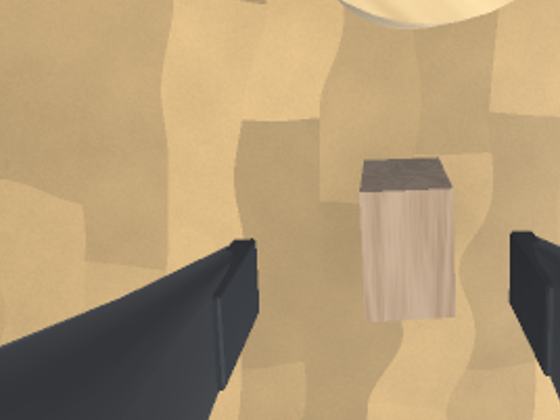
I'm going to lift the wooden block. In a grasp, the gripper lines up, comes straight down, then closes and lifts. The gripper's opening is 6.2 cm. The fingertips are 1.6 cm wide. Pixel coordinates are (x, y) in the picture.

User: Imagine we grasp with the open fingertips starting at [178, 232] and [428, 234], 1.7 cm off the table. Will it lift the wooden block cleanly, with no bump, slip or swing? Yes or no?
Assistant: No
